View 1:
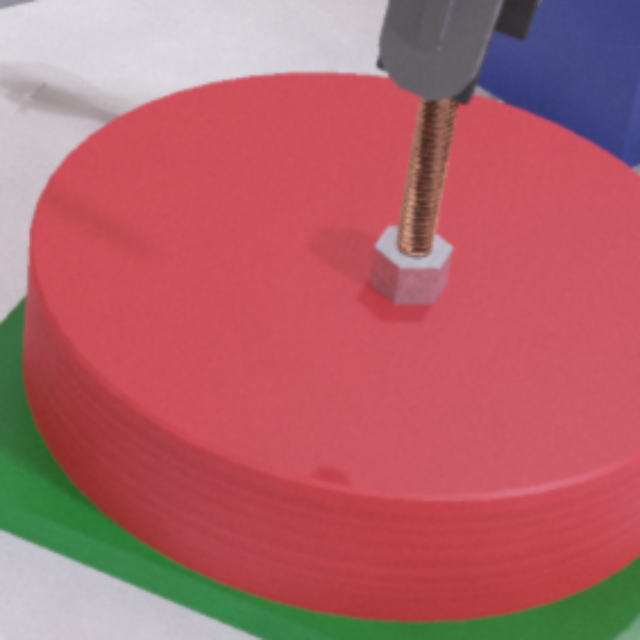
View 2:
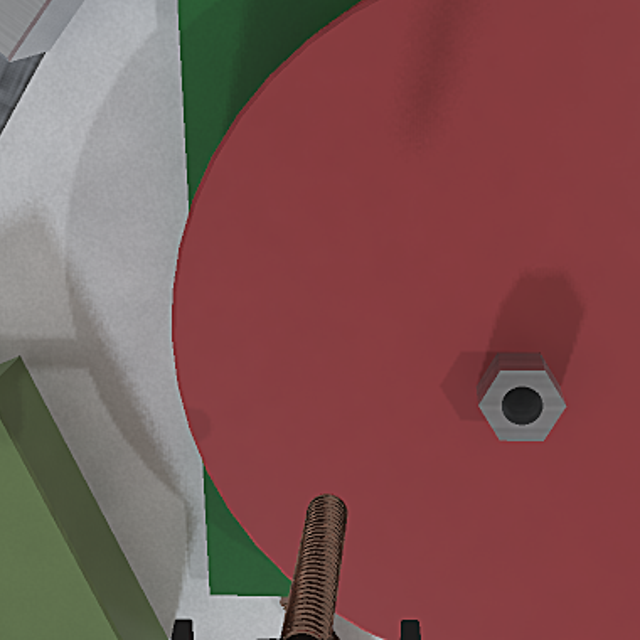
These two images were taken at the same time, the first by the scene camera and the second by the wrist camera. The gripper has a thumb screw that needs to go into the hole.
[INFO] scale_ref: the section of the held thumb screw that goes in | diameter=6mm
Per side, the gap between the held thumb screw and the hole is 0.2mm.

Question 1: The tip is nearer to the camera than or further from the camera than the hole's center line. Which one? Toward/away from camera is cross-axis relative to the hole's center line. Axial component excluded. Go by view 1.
Nearer
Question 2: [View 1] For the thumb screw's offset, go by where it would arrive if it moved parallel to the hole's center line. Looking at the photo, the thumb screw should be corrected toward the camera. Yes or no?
No
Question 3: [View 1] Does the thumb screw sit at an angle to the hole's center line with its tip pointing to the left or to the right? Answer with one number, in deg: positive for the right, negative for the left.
0
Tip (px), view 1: [413, 245]
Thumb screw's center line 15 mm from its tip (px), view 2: [318, 566]
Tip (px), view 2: [327, 511]
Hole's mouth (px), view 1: [414, 246]
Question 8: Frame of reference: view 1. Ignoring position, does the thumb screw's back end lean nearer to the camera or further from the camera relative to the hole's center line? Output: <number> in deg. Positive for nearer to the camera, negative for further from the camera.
0
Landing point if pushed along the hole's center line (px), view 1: [395, 353]
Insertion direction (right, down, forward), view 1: [-0.04, 0.84, 0.55]
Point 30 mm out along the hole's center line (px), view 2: [541, 493]
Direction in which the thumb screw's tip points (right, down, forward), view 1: [-0.04, 0.83, 0.55]
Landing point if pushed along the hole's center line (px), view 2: [338, 447]
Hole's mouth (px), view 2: [522, 405]
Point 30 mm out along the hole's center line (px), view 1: [439, 101]
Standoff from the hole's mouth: 22 mm
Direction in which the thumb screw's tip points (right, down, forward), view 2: [0.08, -0.23, 0.97]
